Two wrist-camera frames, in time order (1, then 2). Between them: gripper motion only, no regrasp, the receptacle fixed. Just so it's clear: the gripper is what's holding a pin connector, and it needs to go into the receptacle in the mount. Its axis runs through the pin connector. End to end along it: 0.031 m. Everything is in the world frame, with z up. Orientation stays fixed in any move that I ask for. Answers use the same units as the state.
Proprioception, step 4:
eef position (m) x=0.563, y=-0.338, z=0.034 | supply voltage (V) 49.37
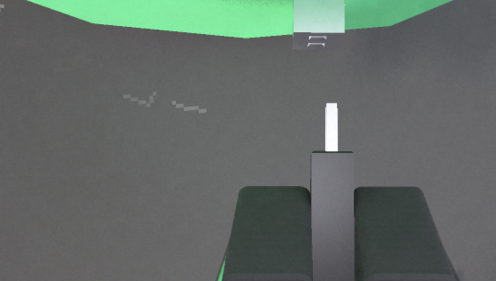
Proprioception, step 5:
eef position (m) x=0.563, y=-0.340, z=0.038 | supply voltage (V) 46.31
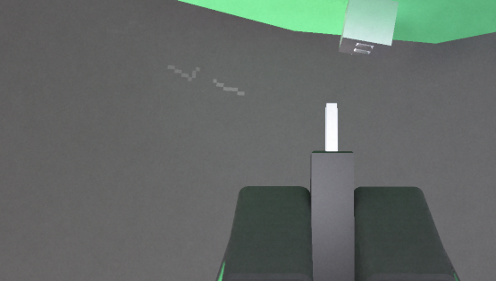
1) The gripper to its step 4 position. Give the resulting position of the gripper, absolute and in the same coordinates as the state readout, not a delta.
x=0.563, y=-0.338, z=0.034
